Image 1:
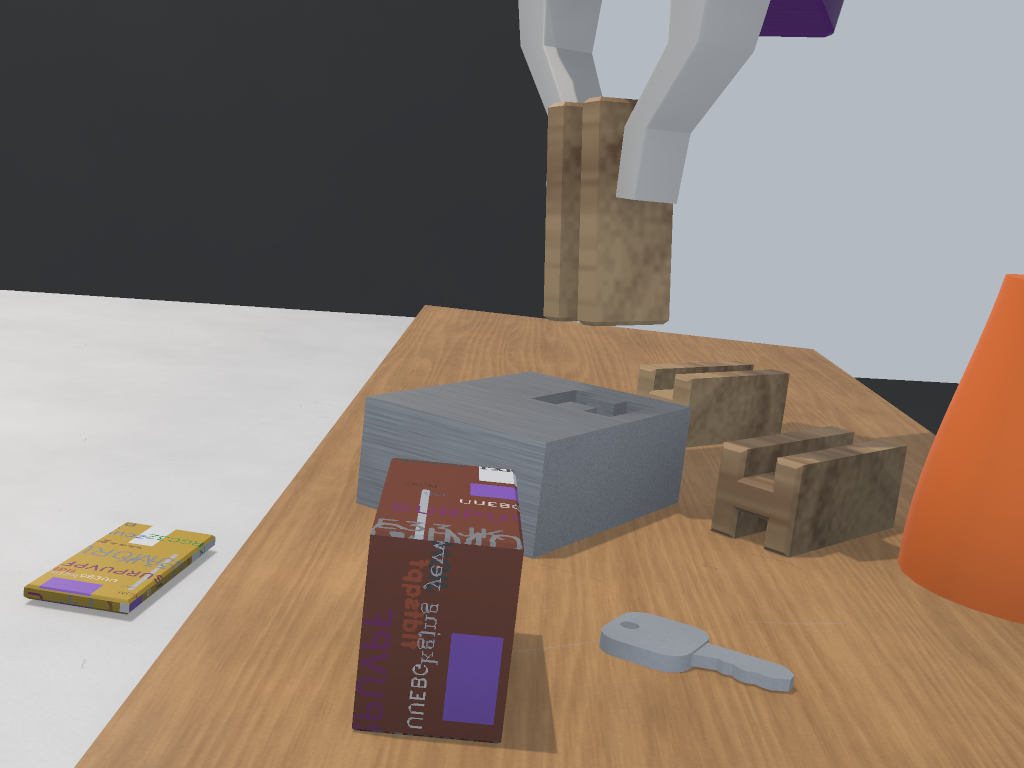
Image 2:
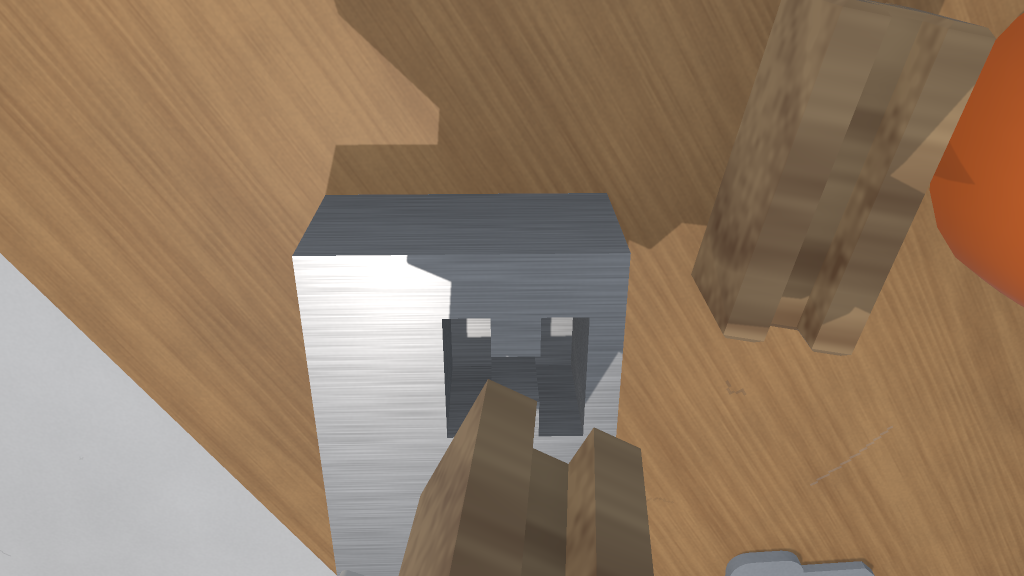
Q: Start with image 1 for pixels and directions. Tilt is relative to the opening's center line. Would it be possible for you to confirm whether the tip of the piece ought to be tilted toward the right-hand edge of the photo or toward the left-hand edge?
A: It ought to be tilted toward the left-hand edge.
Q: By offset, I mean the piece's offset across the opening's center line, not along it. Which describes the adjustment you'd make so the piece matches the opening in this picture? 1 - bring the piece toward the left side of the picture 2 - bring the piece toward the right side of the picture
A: 1
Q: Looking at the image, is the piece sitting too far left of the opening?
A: No
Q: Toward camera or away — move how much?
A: 0.9 mm away from the camera.
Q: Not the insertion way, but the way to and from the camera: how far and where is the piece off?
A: 0.9 mm too close to the camera
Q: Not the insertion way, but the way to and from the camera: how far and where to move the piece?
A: 0.9 mm farther from the camera
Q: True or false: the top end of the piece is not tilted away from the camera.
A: False
